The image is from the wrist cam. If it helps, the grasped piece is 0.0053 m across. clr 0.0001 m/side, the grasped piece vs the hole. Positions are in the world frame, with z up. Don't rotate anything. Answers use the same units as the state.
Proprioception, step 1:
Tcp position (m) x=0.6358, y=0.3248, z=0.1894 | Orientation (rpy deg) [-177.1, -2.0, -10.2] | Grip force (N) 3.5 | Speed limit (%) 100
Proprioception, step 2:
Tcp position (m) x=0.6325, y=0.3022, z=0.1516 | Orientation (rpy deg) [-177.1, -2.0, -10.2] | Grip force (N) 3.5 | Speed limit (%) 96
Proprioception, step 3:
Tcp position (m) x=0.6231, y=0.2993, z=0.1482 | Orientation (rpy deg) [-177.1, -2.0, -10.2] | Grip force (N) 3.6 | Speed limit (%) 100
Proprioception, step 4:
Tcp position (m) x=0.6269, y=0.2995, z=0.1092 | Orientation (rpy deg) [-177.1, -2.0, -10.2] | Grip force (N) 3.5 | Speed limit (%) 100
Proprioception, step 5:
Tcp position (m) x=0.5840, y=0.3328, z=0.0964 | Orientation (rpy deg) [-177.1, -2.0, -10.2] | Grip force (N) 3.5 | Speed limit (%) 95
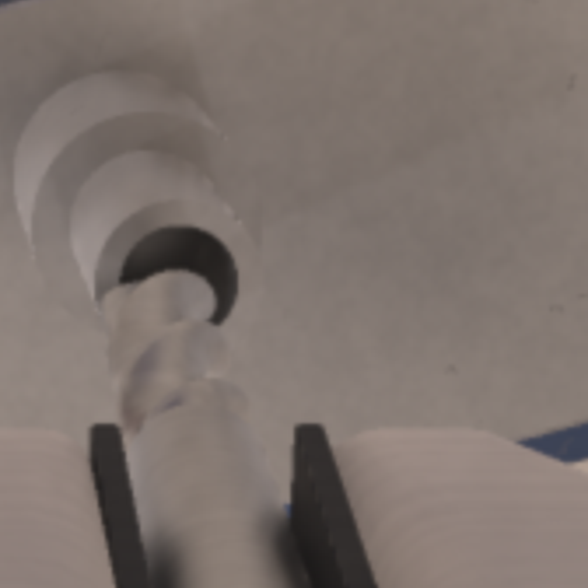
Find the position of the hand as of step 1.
x=0.6358, y=0.3248, z=0.1894

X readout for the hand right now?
0.5840
